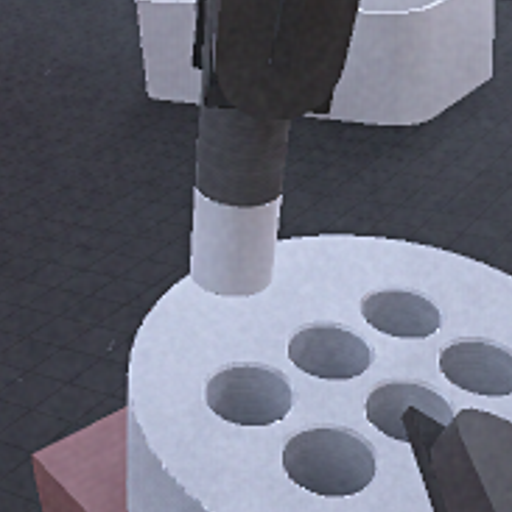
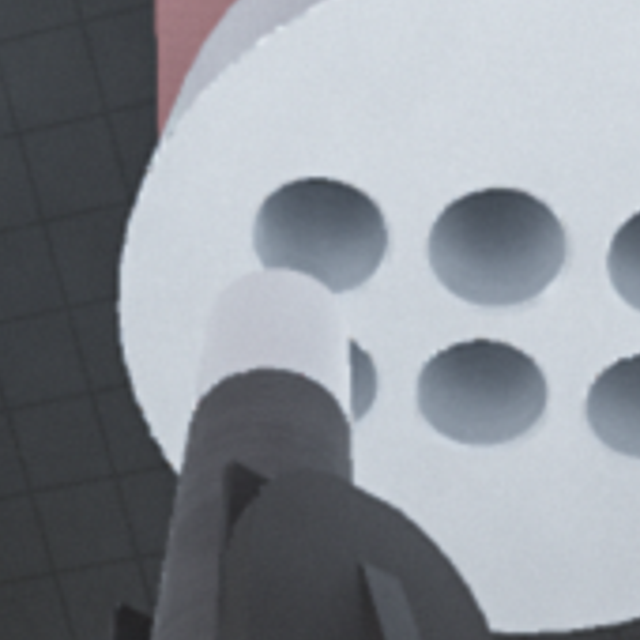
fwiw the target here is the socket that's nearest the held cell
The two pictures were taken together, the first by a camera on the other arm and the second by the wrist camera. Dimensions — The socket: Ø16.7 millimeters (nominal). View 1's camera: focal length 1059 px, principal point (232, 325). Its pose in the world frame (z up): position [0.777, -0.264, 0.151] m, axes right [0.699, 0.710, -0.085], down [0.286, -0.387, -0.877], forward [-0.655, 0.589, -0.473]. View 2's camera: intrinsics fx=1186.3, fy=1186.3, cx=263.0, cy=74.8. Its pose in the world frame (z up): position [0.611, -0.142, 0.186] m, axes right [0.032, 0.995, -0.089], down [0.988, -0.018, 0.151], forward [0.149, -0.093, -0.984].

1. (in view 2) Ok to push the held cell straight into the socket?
Not yet. Tilt the held cell's rear end 2.6 degrees to the left and 3.3 degrees further from the camera, pivoting on its tip. Shift the held cell 3.4 mm to the right and 4.3 mm further from the camera. Then push it straight in.
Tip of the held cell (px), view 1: (231, 276)
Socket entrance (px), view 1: (249, 392)
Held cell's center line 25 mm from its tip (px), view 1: (242, 144)
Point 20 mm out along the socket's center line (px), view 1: (258, 309)
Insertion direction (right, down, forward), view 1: [-0.07, 0.78, 0.62]
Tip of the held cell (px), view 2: (276, 329)
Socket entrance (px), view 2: (319, 240)
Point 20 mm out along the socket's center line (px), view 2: (309, 336)
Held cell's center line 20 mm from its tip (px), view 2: (268, 456)
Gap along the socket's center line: 25.8 mm
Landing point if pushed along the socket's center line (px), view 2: (295, 206)
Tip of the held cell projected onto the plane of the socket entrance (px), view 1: (221, 385)
